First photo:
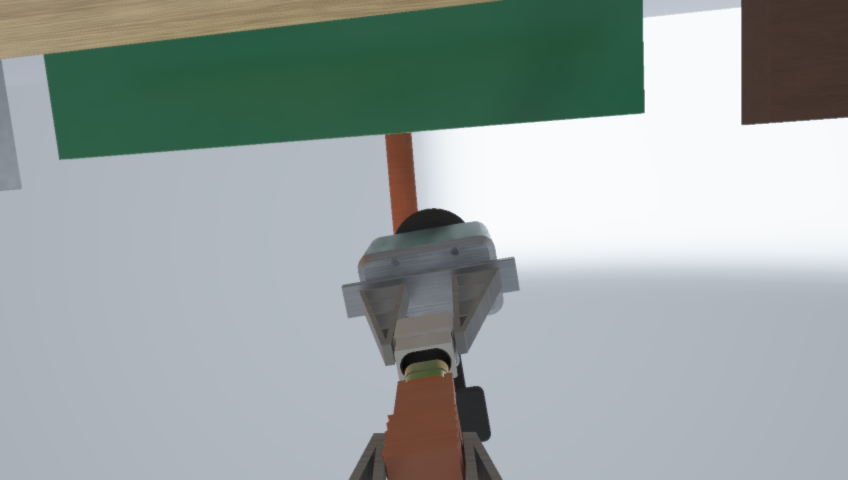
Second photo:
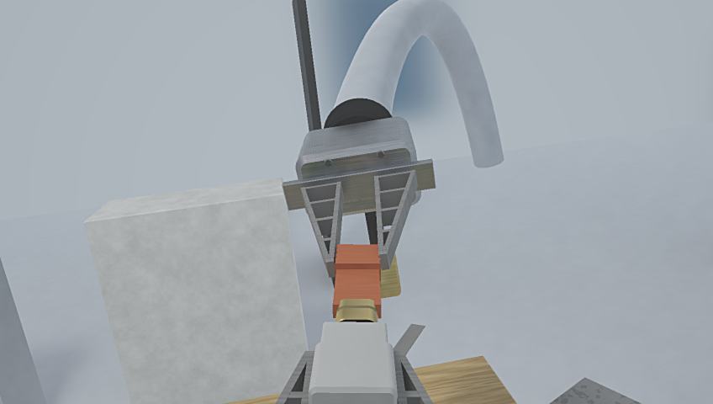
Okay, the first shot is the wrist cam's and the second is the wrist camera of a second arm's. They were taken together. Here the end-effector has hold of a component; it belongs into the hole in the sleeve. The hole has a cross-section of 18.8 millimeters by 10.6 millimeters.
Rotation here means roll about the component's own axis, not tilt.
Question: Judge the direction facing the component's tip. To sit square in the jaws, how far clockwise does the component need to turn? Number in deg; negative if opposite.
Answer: -10
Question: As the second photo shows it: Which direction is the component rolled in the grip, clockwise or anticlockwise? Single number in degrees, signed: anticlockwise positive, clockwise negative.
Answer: -10
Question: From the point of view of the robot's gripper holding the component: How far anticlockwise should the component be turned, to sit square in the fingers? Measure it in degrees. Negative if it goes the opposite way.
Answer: -10
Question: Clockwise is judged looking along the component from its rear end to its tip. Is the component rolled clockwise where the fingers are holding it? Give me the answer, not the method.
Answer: no
